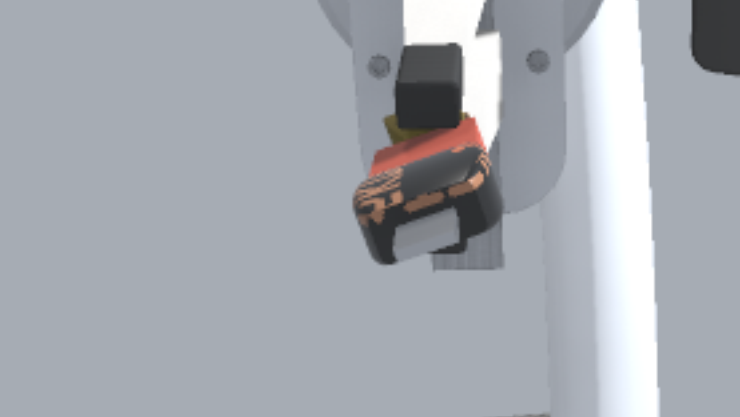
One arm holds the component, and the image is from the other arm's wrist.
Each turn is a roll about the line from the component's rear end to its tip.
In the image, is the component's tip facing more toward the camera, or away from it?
toward
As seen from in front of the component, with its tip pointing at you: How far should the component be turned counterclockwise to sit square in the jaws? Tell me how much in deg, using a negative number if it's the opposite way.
-17
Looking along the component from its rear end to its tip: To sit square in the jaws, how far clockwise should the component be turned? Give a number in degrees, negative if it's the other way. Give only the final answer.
-17
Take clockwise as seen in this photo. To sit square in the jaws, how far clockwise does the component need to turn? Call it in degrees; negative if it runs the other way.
17
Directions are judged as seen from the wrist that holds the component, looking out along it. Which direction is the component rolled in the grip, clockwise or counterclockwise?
clockwise
